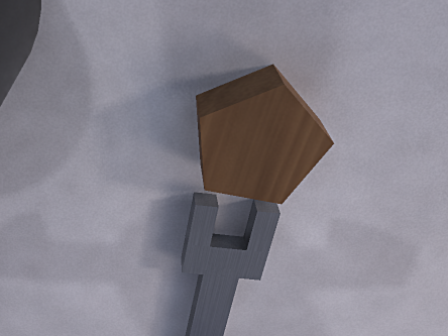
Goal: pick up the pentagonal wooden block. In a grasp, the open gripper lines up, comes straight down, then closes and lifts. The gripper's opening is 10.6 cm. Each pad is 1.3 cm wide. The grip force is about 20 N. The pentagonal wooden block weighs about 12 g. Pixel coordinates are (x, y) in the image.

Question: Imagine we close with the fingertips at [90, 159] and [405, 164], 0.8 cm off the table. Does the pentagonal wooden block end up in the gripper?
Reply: Yes
